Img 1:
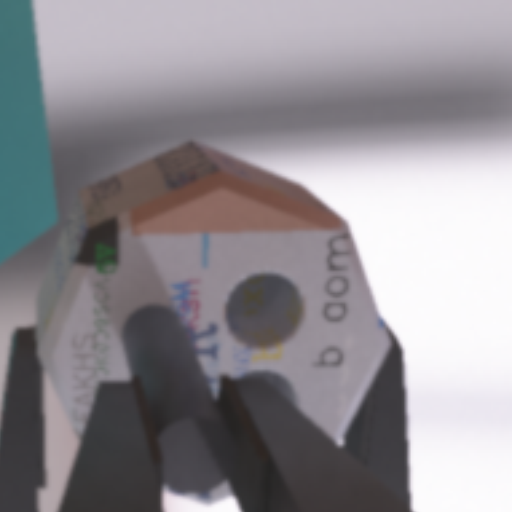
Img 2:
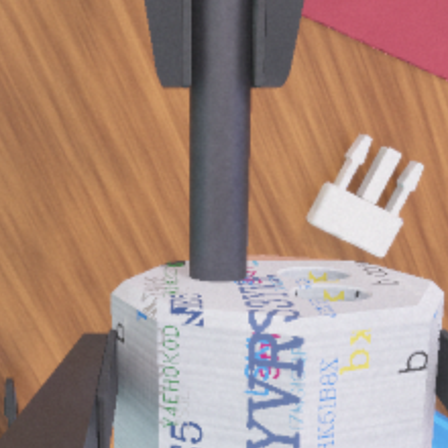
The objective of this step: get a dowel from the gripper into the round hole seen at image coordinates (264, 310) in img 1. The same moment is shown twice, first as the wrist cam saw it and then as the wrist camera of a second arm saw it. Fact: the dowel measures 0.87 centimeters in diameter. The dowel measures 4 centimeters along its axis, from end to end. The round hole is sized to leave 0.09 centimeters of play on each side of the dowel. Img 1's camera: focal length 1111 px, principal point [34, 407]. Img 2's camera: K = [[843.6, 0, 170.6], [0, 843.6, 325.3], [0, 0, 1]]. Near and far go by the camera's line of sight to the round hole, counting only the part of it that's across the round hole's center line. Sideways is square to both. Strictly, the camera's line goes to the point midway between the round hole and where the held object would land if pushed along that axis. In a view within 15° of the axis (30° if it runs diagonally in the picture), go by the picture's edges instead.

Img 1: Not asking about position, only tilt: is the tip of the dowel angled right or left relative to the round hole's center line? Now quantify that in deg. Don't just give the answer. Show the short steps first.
Tip at [153, 335]
30 mm back along its center line: [181, 418]
If it were straight, that would be at [181, 418]
The difference has a component of 0.0 px left
At about 9.07 px/mm, that's 0.0 / 9.07 = 0.0 mm
Its rear end leans asin(0.0 / 30) = 0° that way
Answer: 0°
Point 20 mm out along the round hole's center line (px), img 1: [297, 359]
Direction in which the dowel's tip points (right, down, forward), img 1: [-0.01, -0.37, 0.93]
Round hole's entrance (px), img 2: [314, 273]
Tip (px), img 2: [218, 276]
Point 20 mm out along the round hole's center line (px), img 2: [320, 139]
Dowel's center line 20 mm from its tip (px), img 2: [219, 139]
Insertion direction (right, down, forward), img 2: [0.00, 0.97, 0.25]
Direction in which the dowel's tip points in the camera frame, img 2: [0.00, 0.97, 0.25]
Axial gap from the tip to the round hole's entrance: 0.1 mm
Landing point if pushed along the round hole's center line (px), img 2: [218, 277]
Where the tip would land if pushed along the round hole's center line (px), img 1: [153, 334]

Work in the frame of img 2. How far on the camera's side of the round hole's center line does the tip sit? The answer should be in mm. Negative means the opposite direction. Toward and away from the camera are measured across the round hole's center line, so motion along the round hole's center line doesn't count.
4.7

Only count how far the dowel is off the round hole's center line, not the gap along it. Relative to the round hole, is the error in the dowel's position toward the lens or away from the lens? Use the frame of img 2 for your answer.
Toward the lens

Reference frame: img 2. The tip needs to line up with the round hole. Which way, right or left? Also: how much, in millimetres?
Right, 14.5 mm

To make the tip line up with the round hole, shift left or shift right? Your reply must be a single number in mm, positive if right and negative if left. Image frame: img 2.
14.5
